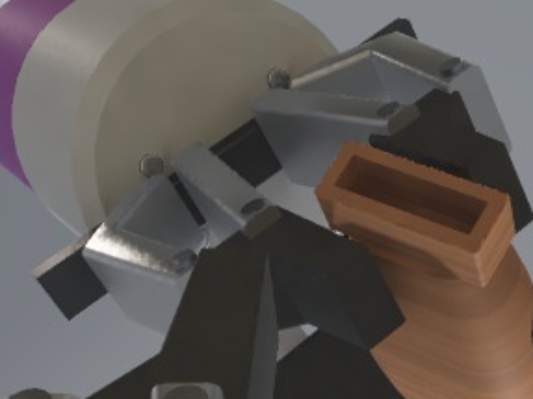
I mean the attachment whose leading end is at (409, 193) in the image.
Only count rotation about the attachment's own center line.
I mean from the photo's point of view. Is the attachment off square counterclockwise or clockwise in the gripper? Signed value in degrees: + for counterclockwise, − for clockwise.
19
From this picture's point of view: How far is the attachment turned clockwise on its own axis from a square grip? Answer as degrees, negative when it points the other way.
-19
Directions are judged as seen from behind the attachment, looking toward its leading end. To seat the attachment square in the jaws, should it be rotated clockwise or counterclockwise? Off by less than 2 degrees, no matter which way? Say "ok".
Counterclockwise
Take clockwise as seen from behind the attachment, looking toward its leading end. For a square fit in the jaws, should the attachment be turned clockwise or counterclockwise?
Counterclockwise
